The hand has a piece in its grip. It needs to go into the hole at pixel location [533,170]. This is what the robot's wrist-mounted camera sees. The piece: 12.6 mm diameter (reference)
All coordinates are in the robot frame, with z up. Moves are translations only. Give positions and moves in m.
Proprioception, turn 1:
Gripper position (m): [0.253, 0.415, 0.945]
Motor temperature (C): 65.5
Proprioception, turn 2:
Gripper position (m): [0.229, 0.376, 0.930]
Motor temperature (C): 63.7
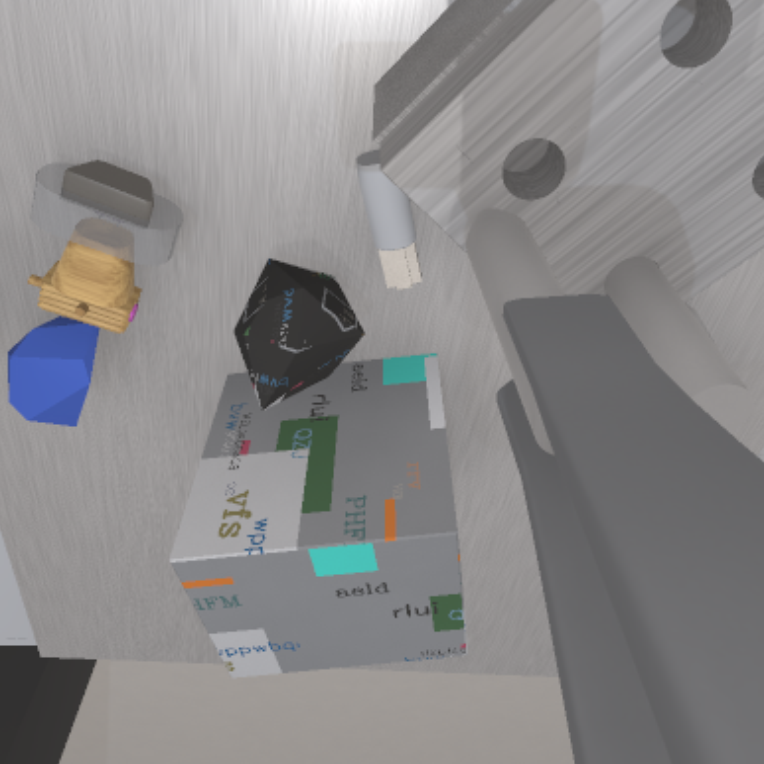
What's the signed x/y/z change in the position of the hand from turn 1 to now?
[-0.024, -0.039, -0.015]
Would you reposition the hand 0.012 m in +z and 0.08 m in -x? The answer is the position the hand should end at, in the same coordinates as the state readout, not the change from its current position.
[0.149, 0.376, 0.942]
